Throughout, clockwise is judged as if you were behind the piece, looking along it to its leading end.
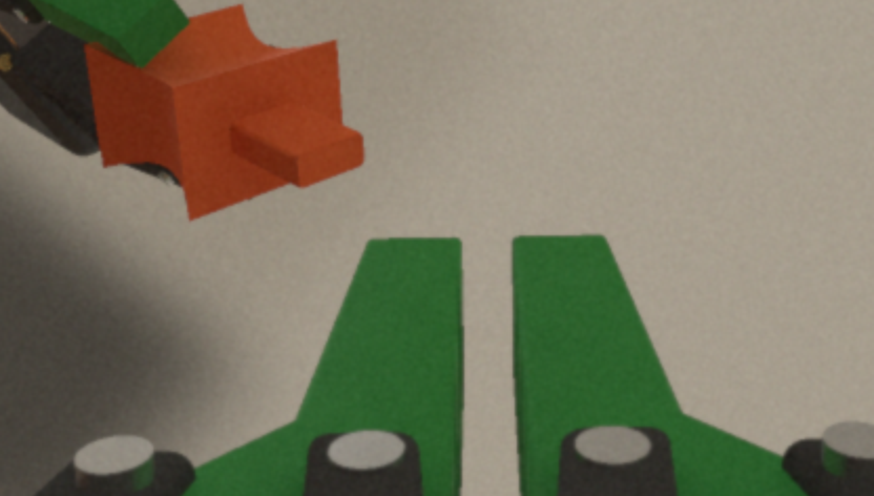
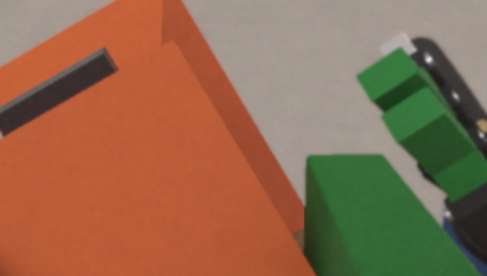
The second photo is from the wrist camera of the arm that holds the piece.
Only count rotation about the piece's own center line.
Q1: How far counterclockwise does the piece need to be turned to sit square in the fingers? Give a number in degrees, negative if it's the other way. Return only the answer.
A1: -29.9
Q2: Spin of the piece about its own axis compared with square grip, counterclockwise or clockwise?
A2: counterclockwise
